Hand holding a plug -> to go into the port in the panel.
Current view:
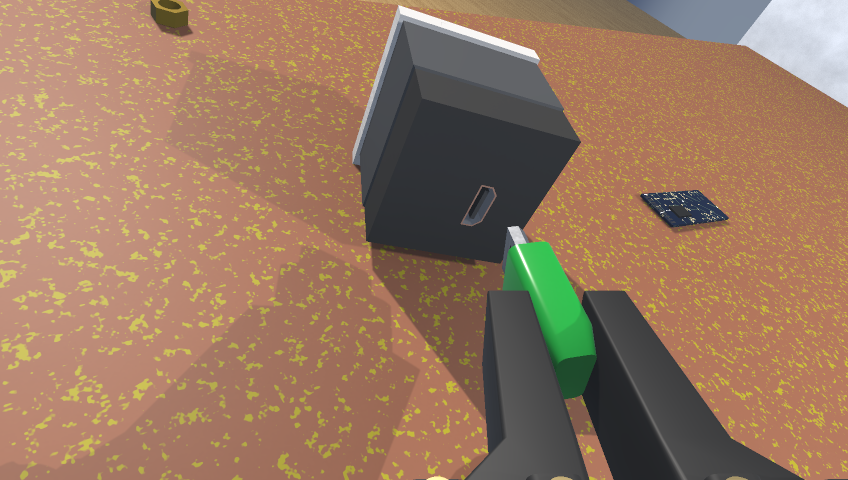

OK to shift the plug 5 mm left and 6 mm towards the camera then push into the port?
Not yet. That move goes the wrong way. Swing the plug's rear end 3.4 degrees left and 2.2 degrees away from the camera, pivoting on its tip. Turn it 20.2 degrees clockwise, as seen from its rear end. Shift the plug 5 mm left and 6 mm away from the camera. Then guide it straight in.
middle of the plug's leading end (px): (512, 246)
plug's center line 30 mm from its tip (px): (555, 343)
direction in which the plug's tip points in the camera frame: [-0.16, -0.66, 0.73]
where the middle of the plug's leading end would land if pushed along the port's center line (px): (492, 186)
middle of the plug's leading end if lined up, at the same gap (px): (498, 267)
